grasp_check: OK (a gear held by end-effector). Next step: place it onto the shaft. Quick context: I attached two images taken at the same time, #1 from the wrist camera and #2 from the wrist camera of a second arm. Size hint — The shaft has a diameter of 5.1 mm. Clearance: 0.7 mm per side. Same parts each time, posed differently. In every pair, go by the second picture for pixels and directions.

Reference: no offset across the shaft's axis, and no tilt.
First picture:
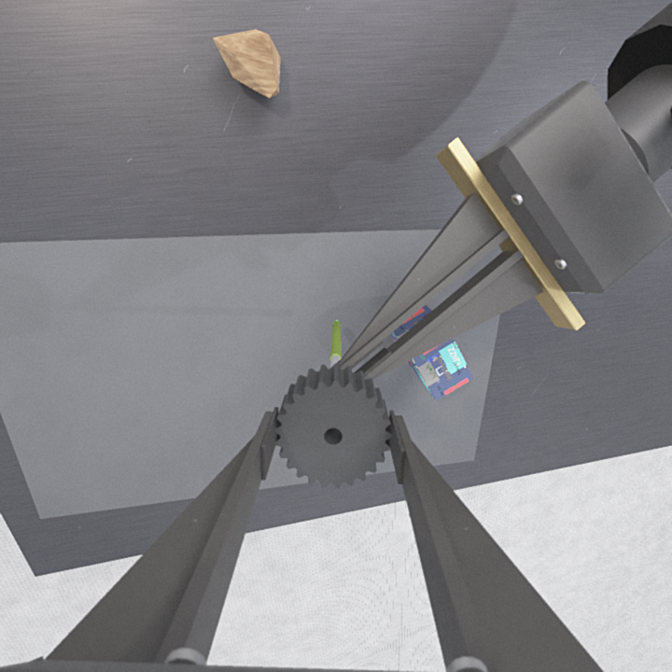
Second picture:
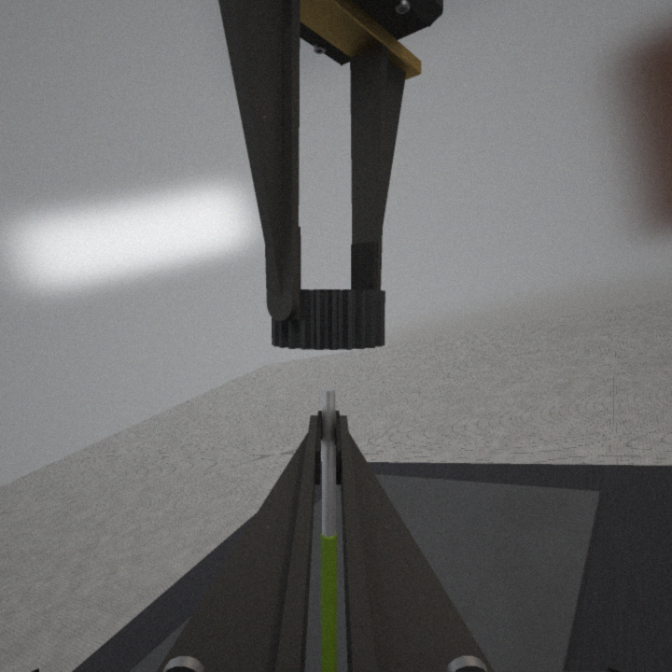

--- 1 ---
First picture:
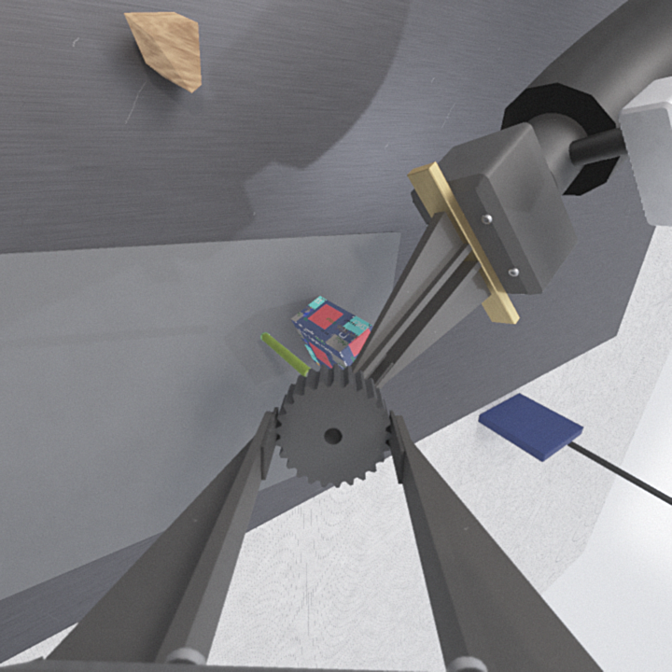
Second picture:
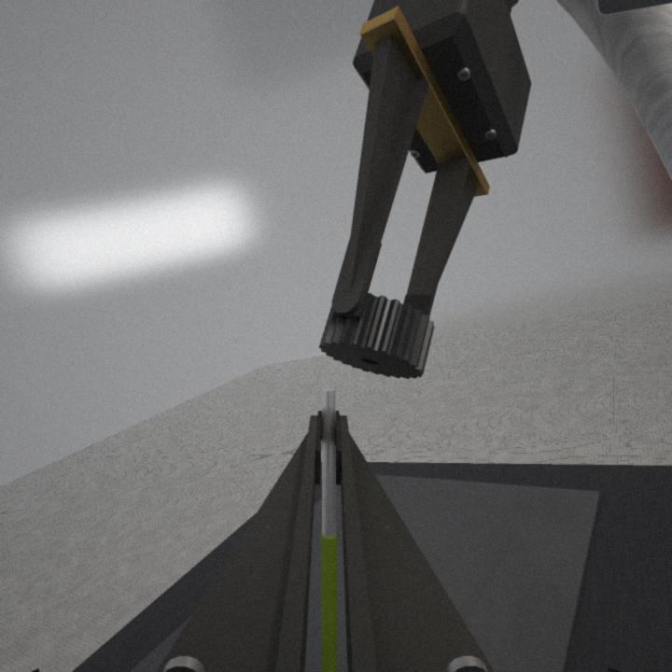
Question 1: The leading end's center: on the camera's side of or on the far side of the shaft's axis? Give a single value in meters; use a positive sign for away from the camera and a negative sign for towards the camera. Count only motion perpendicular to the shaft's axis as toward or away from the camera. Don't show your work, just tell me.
0.0079
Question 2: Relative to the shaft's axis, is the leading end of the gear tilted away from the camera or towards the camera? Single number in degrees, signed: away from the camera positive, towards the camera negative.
-20.5
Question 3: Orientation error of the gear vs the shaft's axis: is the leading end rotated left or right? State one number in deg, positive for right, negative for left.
-15.4
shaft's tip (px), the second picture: (328, 389)
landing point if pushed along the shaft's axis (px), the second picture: (369, 385)
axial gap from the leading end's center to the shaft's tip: 0.0096 m

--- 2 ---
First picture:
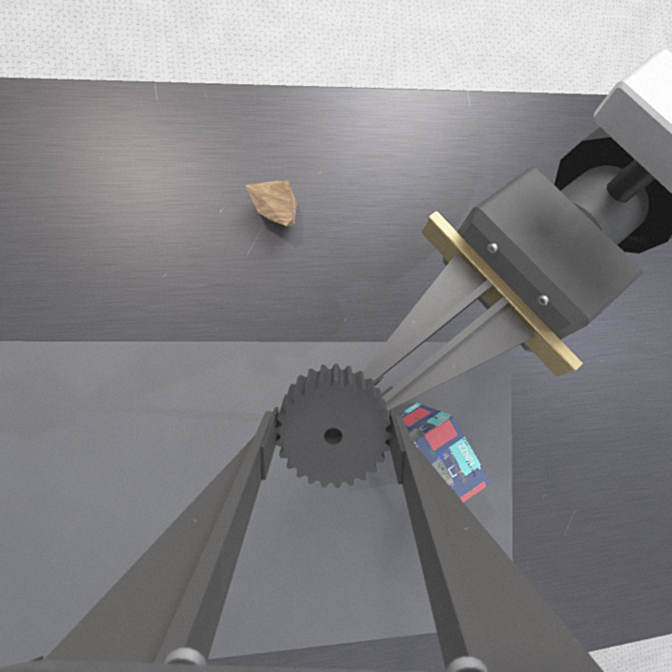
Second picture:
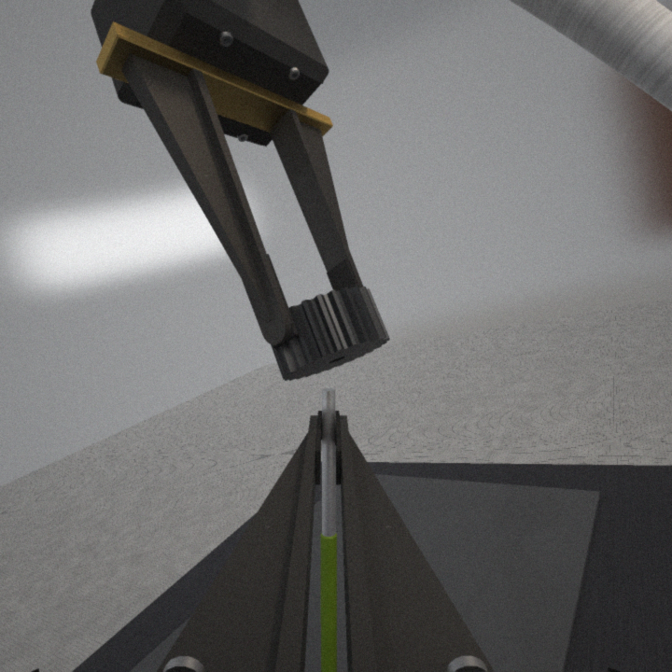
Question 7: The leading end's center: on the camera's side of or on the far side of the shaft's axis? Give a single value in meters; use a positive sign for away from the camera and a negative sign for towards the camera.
-0.0024
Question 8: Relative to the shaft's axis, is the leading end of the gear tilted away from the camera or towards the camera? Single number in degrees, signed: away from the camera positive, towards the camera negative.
-15.7
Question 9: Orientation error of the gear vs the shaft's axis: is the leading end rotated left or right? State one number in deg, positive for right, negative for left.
20.8
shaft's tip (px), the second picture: (328, 389)
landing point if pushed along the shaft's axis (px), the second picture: (337, 390)
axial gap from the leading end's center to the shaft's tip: 0.0115 m
